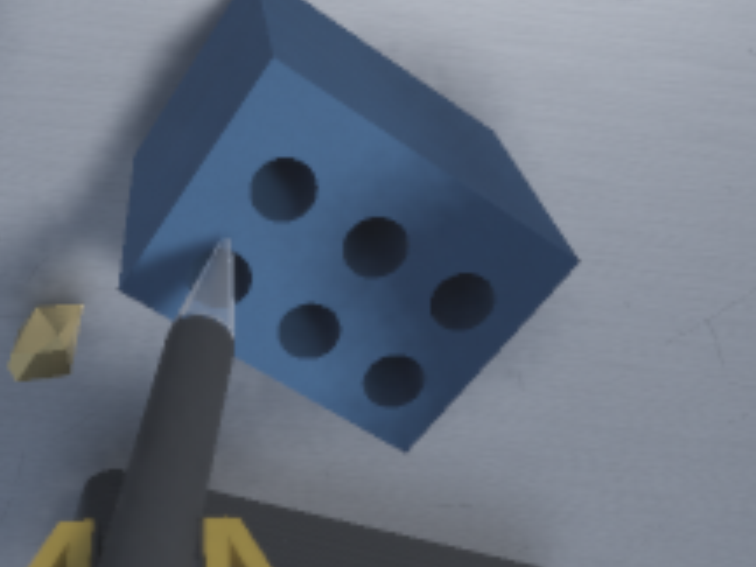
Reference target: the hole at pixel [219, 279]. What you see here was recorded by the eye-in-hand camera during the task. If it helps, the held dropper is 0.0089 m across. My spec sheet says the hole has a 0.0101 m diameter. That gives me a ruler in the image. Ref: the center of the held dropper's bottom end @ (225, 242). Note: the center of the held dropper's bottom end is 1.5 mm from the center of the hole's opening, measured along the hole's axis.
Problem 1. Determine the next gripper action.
Tilt the held dropper's rear end 7 degrees right, pivoting on its tip. Move the held dropper 1 mm left and 7 mm away from the camera. Then slide it straight in.

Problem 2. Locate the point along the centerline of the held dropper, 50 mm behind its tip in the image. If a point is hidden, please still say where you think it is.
(179, 428)

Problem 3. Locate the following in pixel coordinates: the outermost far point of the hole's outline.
(221, 308)

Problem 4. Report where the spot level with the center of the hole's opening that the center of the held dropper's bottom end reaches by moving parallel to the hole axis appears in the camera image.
(225, 238)
